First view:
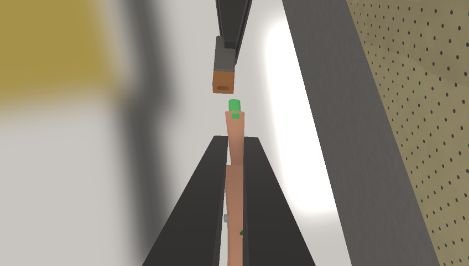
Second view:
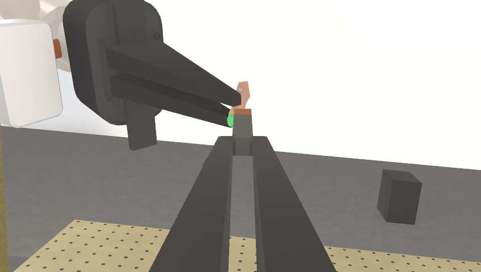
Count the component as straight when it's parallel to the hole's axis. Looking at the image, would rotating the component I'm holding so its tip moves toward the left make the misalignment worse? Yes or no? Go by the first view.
Yes

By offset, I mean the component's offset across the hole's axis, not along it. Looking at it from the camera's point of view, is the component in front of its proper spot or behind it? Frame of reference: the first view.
front

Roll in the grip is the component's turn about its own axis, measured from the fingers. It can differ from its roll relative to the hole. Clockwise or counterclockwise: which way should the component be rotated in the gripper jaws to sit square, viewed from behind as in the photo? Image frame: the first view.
Counterclockwise

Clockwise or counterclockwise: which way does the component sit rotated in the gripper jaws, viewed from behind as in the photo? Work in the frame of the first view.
Clockwise

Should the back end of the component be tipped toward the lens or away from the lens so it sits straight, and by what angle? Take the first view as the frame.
Toward the lens, 5°

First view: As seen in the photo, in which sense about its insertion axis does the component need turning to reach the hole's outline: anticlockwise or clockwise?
anticlockwise

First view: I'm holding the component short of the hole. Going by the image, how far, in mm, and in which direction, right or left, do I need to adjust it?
4.3 mm, left
